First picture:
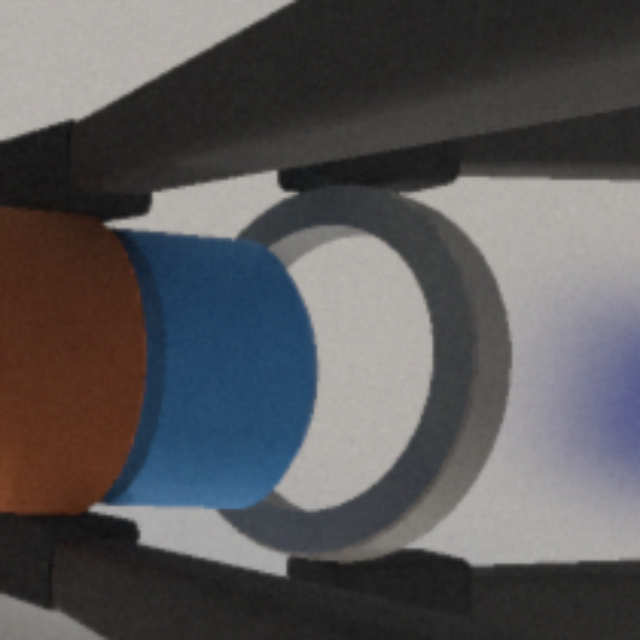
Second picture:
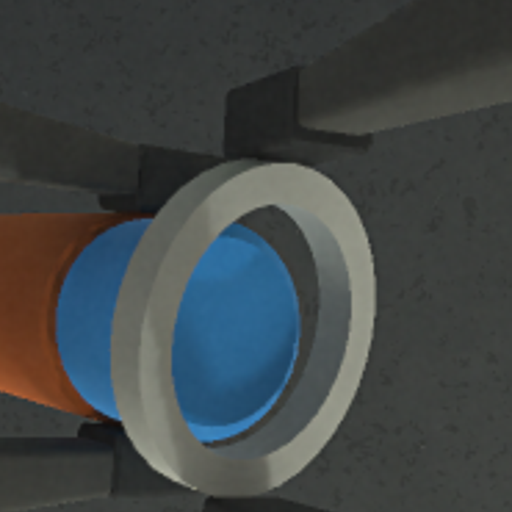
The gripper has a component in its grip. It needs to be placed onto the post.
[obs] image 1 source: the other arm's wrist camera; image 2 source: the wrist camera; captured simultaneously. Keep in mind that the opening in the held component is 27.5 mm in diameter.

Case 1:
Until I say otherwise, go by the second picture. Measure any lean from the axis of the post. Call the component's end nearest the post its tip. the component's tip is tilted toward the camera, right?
yes
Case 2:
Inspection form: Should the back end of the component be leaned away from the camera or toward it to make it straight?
The back end should be leaned 13.2° toward the camera.
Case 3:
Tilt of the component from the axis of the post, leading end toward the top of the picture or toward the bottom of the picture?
up
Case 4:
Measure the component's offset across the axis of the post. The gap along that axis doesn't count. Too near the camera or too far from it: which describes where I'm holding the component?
Too near the camera.
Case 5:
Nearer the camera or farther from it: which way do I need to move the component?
Farther from it.
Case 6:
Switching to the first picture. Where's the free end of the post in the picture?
(249, 374)
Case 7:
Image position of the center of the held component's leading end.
(307, 365)
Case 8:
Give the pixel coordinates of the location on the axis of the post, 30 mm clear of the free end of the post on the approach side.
(508, 390)
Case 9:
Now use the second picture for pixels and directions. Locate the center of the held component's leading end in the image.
(235, 324)
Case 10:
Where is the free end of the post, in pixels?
(219, 331)
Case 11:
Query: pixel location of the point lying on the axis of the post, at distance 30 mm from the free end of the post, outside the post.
(402, 358)
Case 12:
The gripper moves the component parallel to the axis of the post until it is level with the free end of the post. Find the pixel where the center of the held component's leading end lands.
(208, 320)
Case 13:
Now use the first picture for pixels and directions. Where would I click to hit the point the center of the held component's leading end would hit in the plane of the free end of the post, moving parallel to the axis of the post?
(259, 362)
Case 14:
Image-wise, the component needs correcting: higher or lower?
Lower
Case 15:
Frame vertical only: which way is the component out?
Toward the top
